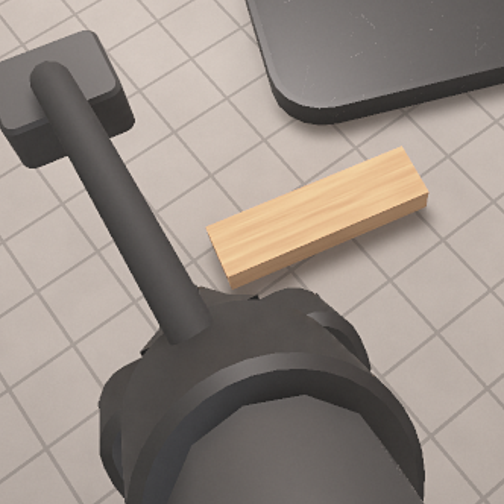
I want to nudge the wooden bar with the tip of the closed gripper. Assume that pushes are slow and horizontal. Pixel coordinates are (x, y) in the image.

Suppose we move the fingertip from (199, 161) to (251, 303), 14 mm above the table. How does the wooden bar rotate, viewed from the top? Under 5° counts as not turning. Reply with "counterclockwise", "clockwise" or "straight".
counterclockwise

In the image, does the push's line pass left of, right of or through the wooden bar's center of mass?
Left of it

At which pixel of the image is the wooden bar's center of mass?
(318, 216)

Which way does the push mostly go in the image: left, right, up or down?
down
